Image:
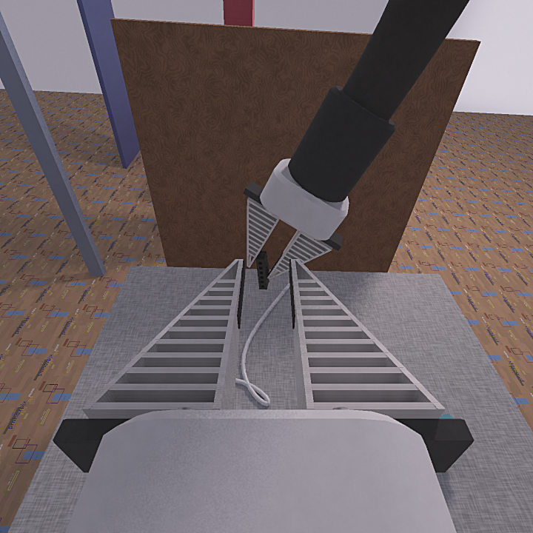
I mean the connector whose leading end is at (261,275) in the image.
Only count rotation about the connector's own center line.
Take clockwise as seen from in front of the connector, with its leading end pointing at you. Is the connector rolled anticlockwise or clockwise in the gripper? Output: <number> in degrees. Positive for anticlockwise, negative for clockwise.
31
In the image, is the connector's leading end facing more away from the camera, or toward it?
toward
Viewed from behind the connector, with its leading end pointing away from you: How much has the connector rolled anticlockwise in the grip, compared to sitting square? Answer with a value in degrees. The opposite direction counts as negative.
-31
